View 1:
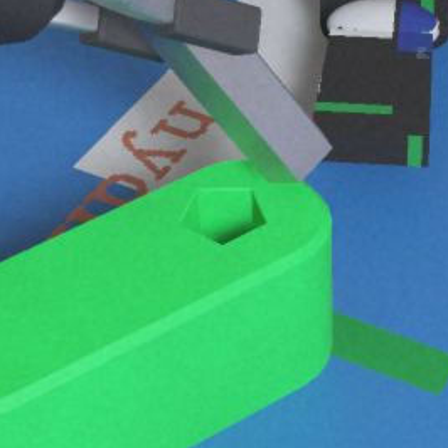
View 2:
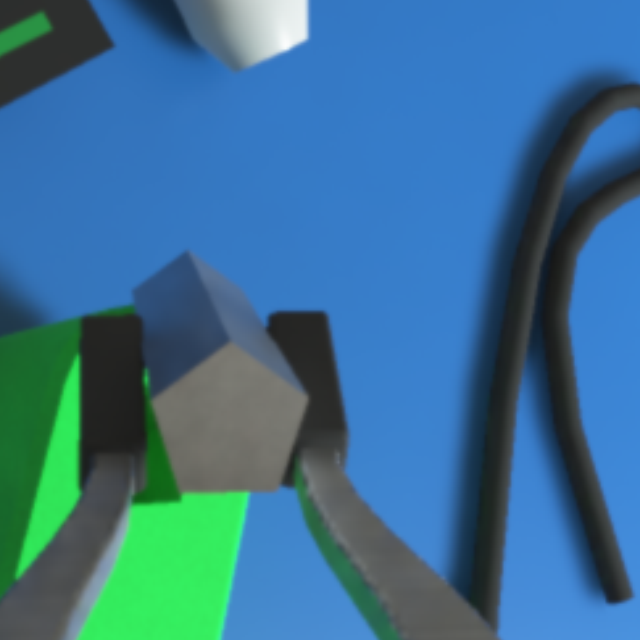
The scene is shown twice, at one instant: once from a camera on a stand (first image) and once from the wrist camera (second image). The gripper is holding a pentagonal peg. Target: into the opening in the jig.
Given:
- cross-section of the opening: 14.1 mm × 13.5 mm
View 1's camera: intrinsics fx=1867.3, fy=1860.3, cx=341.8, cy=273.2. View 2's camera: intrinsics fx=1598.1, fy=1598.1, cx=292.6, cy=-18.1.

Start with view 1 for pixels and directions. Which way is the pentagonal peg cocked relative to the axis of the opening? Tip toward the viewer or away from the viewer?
Toward

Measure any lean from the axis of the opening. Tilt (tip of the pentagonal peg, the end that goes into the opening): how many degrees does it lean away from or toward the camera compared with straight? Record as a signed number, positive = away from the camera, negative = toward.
-5°

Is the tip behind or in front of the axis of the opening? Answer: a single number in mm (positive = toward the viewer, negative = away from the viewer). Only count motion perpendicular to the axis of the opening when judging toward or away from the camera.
-9.1

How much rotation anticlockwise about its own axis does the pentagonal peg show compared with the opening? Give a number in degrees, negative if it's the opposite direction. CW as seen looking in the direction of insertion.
+2

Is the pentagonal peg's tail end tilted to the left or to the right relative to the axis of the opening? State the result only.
Left

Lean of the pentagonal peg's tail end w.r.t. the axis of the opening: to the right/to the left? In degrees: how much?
Left, 33°

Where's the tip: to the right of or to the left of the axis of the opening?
Right

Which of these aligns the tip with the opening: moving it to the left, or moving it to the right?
Left
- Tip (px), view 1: (299, 158)
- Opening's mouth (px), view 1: (223, 213)
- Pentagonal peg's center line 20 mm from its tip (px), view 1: (230, 74)
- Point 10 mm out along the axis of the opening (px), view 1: (220, 166)
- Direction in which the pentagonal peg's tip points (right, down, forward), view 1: [0.54, 0.64, 0.55]
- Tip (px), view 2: (187, 307)
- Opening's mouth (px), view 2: (143, 447)
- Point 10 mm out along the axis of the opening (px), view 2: (190, 441)
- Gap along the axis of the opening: 3.5 mm
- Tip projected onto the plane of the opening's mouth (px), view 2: (171, 311)
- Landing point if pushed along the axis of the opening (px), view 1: (300, 174)

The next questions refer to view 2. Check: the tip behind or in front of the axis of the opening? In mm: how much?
Behind, 6.5 mm
